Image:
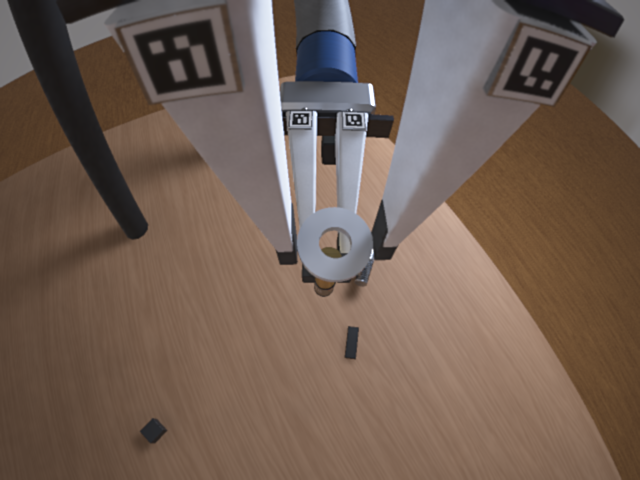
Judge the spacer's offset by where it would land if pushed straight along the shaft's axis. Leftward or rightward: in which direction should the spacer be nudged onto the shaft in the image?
Leftward
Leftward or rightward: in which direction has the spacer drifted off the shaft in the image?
Rightward
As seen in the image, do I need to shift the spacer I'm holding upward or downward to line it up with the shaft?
downward
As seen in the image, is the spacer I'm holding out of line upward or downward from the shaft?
upward
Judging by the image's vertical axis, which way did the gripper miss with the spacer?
Up
